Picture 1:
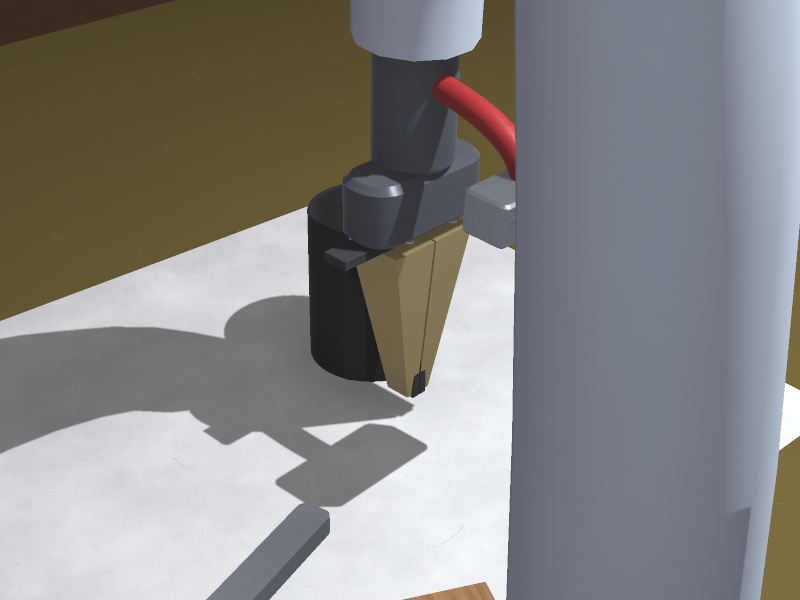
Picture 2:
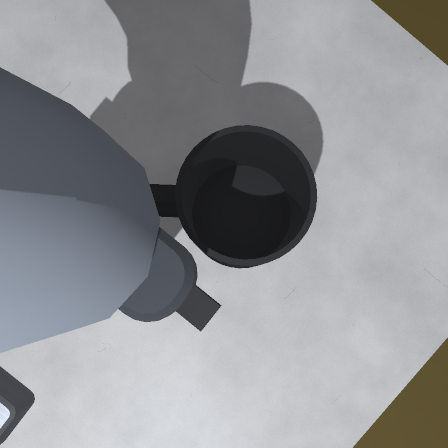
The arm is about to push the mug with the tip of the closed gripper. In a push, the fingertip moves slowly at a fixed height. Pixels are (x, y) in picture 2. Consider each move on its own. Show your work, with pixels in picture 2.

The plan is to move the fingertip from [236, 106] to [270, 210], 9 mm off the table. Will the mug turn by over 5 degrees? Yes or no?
Center of mass: [233, 206]
Looking along the push, its line passes 26 mm left of the center of mass.
Pushing on the left turns it clockwise.
Answer: Yes

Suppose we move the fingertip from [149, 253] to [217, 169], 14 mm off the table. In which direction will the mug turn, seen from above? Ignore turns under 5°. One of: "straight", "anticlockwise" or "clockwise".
Center of mass: [233, 206]
Looking along the push, its line passes 26 mm left of the center of mass.
Pushing on the left turns it clockwise.
Answer: clockwise

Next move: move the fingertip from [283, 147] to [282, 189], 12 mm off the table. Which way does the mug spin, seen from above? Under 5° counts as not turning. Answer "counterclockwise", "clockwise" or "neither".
Center of mass: [233, 206]
Looking along the push, its line passes 34 mm left of the center of mass.
Pushing on the left turns it clockwise.
Answer: clockwise
